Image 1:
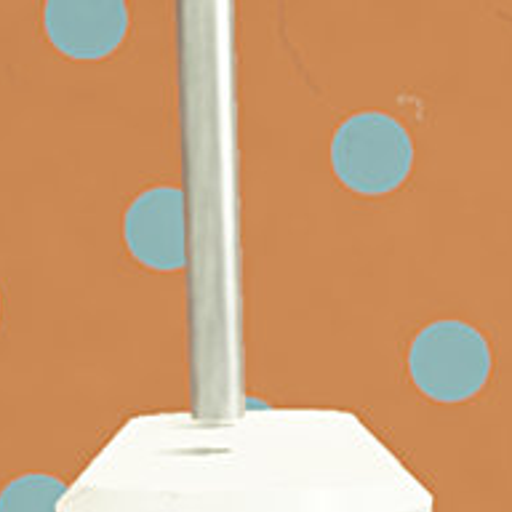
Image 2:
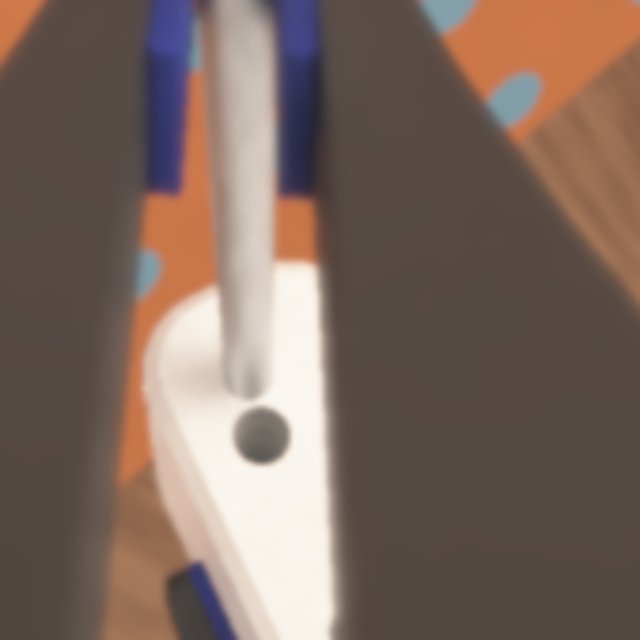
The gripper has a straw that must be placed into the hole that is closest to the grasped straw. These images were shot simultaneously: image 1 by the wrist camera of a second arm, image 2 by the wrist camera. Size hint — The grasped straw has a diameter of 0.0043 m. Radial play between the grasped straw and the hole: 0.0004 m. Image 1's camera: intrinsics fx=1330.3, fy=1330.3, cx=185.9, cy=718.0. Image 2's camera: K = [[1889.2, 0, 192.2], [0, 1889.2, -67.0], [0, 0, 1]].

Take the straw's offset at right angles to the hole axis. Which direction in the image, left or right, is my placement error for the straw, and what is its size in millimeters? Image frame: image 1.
Right, 1.3 mm
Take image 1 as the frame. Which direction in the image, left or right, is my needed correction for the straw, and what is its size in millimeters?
Left, 1.3 mm
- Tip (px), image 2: [248, 376]
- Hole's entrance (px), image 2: [261, 435]
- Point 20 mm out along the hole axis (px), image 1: [195, 136]
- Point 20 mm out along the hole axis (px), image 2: [264, 358]
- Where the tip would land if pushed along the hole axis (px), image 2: [248, 377]
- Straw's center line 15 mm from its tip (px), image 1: [211, 213]
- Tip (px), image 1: [218, 417]
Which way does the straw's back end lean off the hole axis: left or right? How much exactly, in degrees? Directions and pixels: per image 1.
1° left
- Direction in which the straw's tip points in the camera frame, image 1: [0.04, 0.95, 0.30]
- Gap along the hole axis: 0.02 cm
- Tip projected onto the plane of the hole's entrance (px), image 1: [218, 420]
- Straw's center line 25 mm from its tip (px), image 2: [245, 271]
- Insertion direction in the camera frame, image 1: [0.02, 0.95, 0.30]
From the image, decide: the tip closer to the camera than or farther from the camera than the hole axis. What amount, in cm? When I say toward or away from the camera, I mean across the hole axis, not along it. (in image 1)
0.49 cm farther
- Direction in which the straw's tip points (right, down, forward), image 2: [0.04, 0.51, 0.86]
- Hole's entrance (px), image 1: [201, 426]
